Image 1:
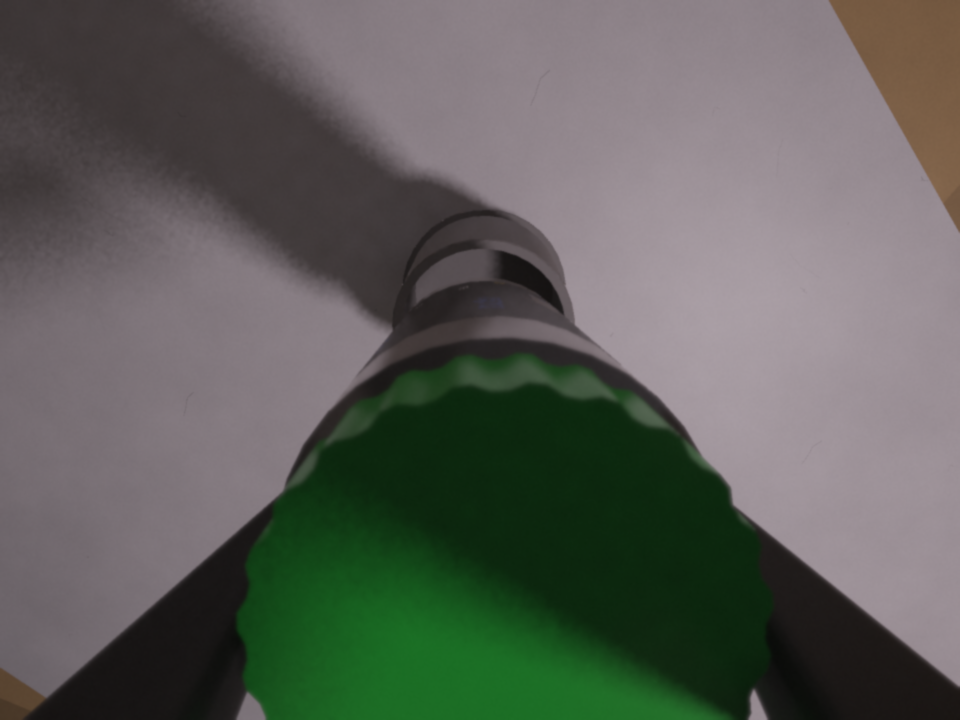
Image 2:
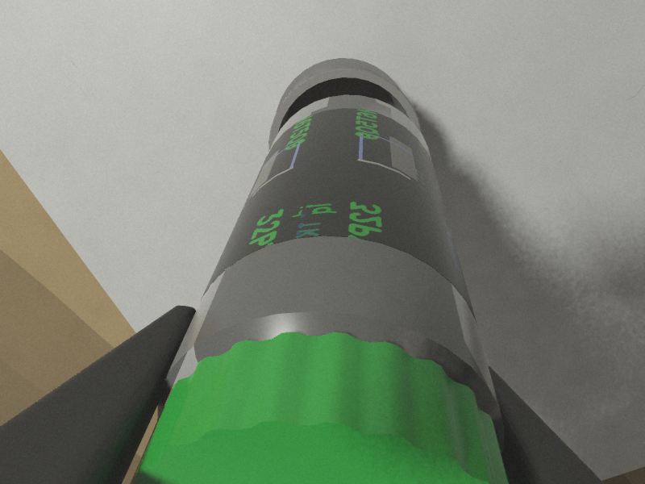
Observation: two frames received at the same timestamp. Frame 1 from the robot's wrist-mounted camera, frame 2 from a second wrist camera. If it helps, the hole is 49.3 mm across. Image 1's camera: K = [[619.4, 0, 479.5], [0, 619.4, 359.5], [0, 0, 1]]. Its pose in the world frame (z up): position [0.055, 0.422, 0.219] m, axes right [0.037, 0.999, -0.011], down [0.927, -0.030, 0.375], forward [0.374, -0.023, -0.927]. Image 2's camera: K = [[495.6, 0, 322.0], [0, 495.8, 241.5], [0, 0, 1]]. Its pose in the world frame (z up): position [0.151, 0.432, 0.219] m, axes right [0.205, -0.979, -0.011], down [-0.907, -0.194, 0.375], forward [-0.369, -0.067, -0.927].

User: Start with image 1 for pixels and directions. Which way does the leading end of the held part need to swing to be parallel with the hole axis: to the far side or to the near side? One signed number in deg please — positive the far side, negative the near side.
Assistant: -11
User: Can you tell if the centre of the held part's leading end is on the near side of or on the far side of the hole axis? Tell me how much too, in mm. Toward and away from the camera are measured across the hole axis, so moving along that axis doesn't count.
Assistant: 0.4 mm to the near side
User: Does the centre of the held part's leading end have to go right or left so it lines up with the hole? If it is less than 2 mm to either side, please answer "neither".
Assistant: neither
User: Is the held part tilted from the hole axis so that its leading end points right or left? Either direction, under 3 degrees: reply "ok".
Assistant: ok
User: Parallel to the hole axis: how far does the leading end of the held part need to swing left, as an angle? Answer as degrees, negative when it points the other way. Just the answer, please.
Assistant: -1
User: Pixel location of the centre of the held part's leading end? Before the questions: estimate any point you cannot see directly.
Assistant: (482, 372)
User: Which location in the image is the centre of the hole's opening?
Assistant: (483, 330)
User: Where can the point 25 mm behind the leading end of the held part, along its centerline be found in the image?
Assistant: (484, 398)
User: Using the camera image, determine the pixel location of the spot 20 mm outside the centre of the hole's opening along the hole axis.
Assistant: (483, 354)
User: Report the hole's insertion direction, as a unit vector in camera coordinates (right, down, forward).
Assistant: [0.01, -0.38, 0.93]
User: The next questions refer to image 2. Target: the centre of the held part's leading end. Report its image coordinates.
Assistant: (349, 174)
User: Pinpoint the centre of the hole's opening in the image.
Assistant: (345, 150)
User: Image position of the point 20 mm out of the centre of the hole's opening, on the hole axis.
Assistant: (347, 162)
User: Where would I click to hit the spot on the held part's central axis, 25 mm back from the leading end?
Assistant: (345, 215)
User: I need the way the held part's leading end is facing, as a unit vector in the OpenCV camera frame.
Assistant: [0.08, -0.53, 0.85]
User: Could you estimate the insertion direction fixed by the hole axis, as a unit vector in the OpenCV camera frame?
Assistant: [0.01, -0.38, 0.93]
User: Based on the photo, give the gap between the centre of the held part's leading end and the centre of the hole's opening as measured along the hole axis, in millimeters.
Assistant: 33.3
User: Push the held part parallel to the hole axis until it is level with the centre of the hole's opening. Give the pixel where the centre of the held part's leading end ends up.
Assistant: (345, 151)
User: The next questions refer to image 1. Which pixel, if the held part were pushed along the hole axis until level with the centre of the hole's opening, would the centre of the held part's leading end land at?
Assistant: (483, 328)
